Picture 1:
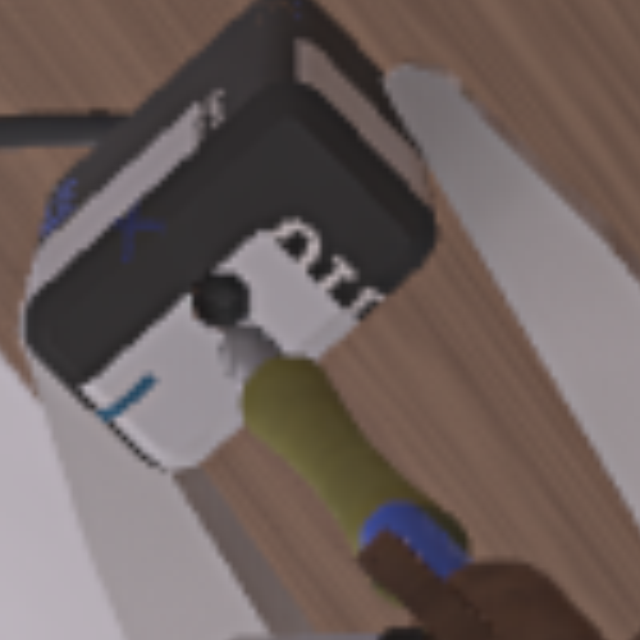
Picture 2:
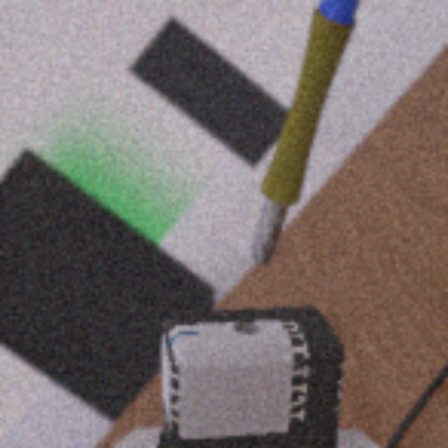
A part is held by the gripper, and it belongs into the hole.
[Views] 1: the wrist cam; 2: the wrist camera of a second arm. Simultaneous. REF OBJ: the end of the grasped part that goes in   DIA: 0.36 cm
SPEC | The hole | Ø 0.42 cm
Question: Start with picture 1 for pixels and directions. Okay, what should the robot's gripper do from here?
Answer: Tilt the part's back end 15° left, pivoting on its tip. Move the part 1 mm left and 1 mm farther from the camera. Then push it straight in.
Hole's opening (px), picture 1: (222, 301)
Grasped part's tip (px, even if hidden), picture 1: (242, 346)
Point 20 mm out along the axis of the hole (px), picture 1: (218, 397)
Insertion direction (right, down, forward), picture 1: [-0.13, -0.41, 0.90]
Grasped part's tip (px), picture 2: (260, 258)
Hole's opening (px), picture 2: (247, 327)
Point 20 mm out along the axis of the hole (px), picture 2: (251, 206)
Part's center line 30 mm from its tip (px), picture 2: (317, 74)
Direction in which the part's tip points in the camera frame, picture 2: [-0.24, 0.80, 0.55]
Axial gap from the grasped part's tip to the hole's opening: 12 mm
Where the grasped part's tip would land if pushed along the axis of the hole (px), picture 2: (257, 328)
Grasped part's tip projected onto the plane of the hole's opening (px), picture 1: (243, 292)
